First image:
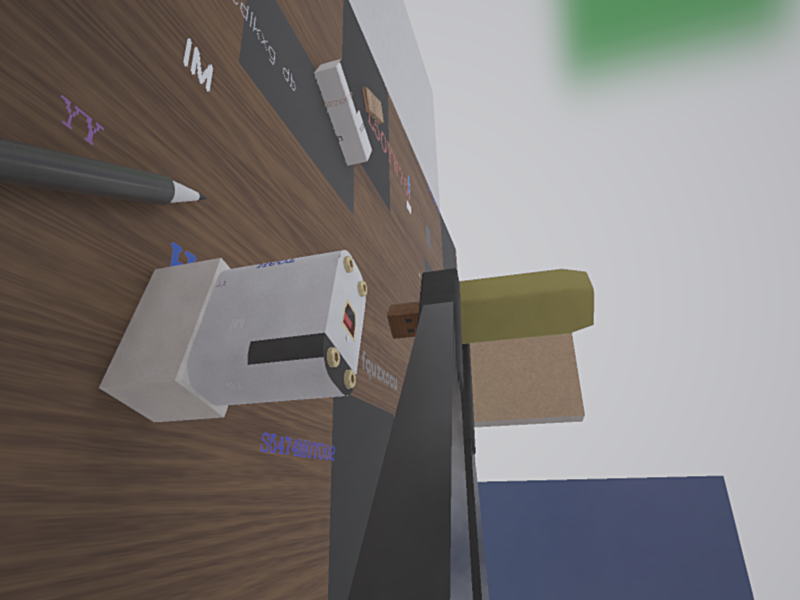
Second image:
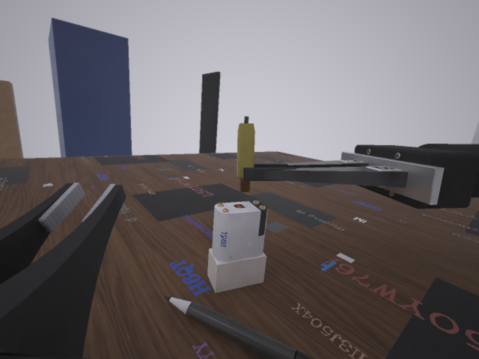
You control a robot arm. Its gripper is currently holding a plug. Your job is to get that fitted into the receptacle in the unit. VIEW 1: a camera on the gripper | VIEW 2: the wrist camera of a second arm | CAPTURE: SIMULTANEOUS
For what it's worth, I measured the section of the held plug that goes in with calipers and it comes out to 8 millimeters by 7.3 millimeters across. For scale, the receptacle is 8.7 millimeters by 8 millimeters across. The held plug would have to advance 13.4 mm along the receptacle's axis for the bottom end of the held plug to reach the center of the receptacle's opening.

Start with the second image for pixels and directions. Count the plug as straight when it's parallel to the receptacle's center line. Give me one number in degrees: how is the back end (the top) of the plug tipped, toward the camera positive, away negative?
-2.7°

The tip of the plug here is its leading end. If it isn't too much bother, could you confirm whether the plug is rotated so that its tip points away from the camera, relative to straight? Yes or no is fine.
No

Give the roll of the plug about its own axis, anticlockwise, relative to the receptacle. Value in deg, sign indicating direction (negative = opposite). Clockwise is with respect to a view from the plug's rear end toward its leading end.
-17.8

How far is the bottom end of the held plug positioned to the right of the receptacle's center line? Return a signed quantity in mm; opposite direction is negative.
3.3
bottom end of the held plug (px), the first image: [391, 319]
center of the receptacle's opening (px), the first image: [349, 319]
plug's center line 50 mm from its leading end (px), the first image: [576, 299]
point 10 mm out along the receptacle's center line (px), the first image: [381, 315]
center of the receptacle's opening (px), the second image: [239, 206]
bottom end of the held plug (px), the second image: [244, 191]
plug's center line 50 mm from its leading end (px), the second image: [246, 128]
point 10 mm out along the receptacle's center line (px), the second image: [240, 194]
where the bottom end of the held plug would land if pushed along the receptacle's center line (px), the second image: [243, 206]
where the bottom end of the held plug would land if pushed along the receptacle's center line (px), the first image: [346, 325]

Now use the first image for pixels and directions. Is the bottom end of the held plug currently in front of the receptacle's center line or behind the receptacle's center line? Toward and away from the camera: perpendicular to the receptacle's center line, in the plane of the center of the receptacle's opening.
in front

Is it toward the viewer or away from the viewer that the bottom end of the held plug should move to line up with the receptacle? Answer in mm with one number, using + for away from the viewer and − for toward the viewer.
2.9
